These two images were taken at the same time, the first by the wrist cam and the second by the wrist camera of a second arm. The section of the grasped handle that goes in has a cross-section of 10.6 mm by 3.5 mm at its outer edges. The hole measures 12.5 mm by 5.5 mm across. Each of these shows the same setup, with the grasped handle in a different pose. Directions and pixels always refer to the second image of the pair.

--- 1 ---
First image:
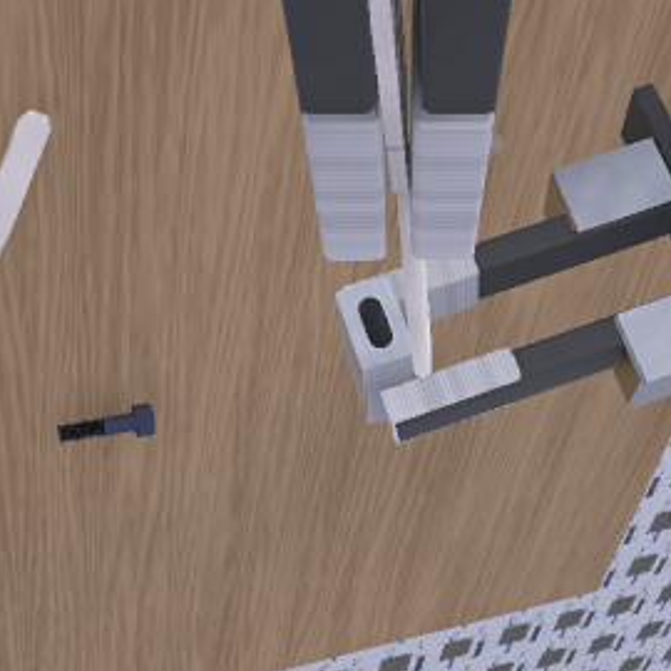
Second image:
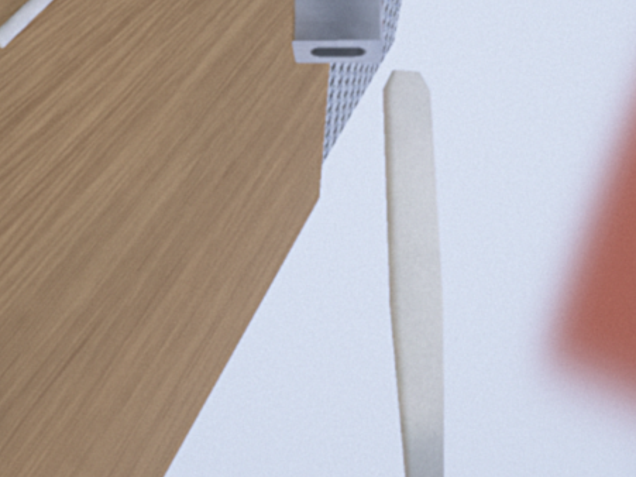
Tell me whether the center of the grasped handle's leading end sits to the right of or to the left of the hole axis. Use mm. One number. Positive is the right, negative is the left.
14.3
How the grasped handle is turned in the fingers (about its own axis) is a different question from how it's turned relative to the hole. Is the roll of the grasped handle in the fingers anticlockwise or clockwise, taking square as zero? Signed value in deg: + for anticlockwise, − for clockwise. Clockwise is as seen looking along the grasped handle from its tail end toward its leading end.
0
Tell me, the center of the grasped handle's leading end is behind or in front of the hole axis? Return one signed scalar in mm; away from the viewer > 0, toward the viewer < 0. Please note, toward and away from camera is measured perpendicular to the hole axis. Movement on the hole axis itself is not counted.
-5.1
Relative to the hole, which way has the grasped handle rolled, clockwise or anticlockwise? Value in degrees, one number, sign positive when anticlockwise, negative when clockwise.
-19
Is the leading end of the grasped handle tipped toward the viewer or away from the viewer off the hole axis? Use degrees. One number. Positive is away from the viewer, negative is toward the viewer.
-3

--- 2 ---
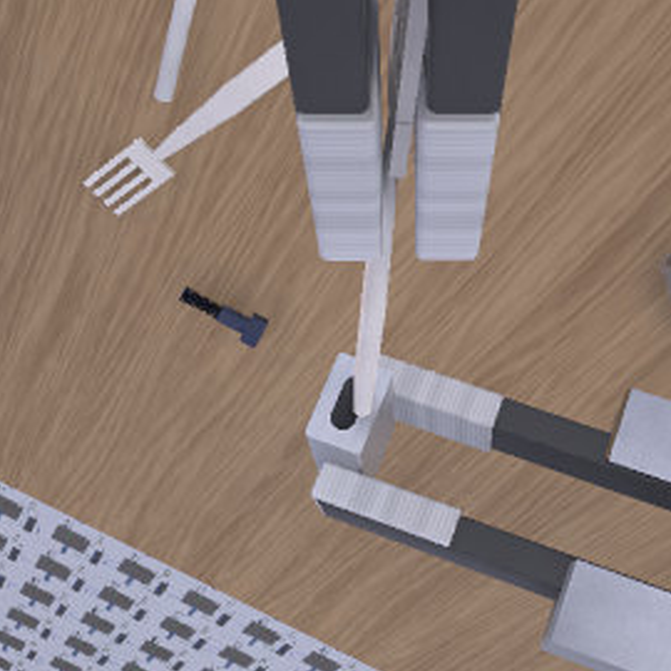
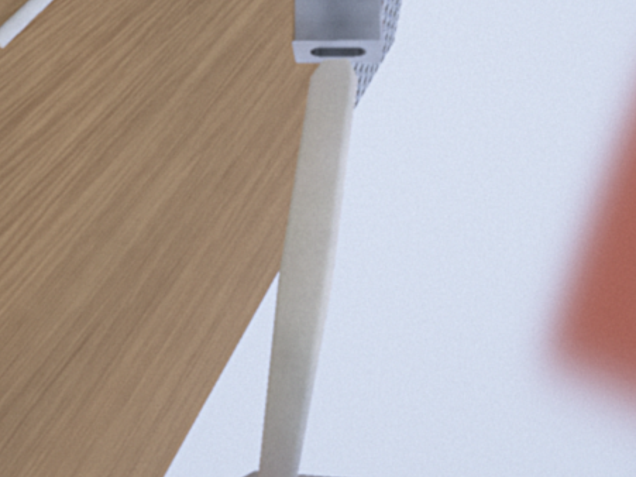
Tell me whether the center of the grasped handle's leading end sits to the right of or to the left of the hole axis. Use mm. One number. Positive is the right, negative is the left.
-0.5
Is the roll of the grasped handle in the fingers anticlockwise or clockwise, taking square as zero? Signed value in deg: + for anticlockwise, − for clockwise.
0
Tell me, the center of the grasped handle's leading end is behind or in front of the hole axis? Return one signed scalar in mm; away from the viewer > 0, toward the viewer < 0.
-2.7
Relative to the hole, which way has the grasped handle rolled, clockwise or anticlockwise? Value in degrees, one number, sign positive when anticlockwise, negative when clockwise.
21
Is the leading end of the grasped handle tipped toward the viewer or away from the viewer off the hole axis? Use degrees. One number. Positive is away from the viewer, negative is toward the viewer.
2

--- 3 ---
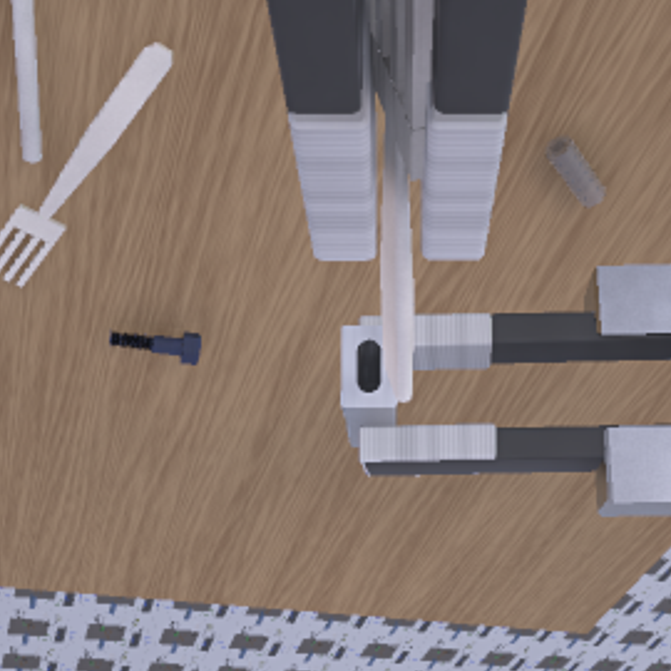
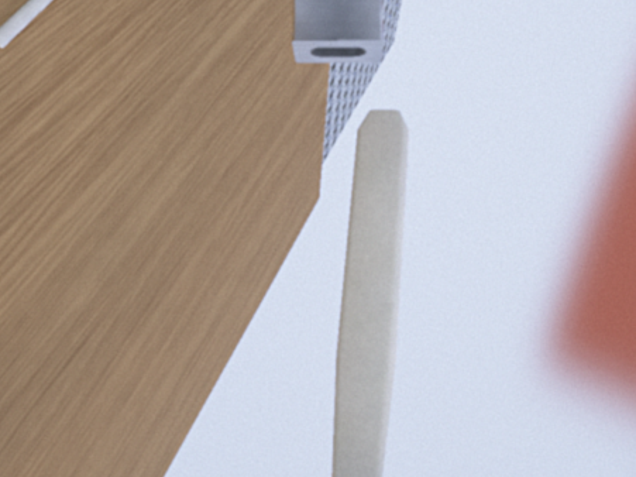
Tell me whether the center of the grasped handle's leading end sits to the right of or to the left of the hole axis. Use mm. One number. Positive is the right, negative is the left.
9.4
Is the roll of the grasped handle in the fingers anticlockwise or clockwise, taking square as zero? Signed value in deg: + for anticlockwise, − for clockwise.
18
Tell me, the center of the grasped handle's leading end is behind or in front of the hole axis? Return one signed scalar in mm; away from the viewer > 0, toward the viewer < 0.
-6.1
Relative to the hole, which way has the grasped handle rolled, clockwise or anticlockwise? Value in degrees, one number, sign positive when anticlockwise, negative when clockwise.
18
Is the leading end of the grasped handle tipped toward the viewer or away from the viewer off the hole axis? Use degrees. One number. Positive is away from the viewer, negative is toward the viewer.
0

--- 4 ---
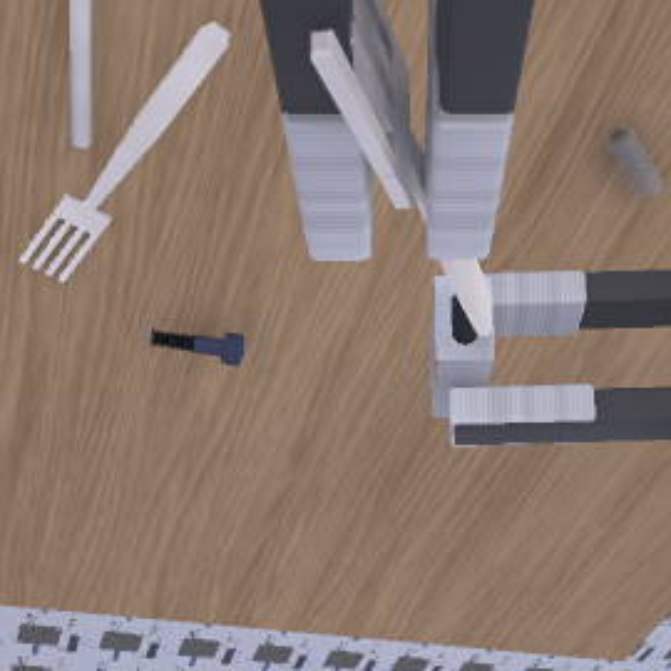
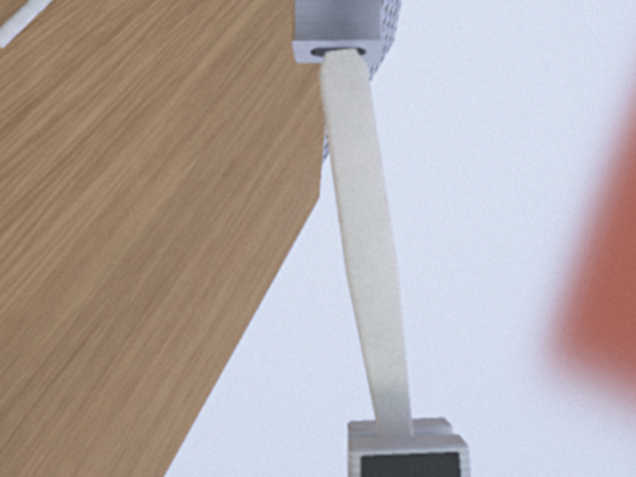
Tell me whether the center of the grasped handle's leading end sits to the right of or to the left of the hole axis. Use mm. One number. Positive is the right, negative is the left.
0.4
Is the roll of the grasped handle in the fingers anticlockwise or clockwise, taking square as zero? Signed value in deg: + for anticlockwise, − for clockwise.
1
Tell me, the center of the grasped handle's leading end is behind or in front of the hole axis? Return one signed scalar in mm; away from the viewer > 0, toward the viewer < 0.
-4.3
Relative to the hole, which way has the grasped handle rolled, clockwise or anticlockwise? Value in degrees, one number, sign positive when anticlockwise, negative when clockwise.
0
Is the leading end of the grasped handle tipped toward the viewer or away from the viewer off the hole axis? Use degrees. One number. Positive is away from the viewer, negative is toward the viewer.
-11
